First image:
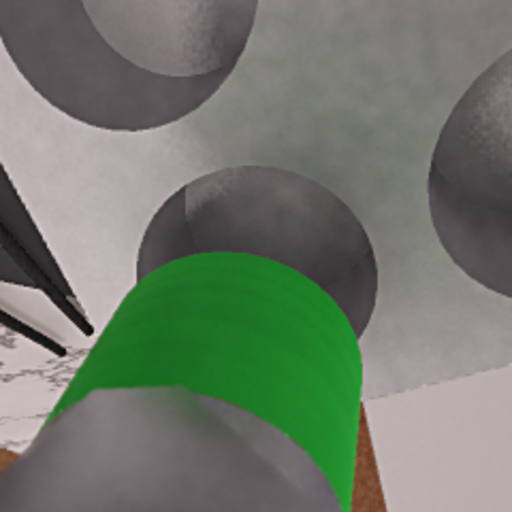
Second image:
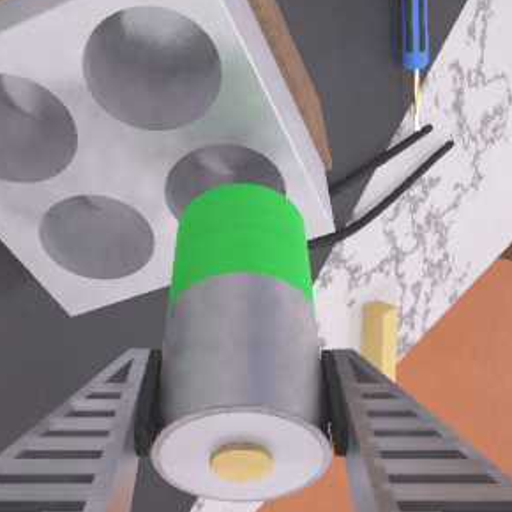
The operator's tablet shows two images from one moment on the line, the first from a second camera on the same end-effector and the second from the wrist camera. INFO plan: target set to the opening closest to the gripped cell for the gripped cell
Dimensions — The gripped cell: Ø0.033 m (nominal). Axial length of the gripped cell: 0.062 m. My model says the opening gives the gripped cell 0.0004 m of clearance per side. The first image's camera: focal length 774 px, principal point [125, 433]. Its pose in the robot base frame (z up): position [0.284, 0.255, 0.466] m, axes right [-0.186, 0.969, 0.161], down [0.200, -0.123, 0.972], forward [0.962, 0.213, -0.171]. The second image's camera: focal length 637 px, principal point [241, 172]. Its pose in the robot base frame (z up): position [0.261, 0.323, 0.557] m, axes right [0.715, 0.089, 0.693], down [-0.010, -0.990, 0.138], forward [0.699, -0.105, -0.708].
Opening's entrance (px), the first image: [251, 286]
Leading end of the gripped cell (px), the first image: [229, 370]
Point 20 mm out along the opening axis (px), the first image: [225, 358]
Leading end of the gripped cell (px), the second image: [241, 233]
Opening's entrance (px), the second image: [225, 194]
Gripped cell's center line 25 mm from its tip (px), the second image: [241, 307]
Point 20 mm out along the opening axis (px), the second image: [223, 243]
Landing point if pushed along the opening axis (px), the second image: [241, 195]
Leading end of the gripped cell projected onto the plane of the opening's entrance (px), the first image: [248, 314]
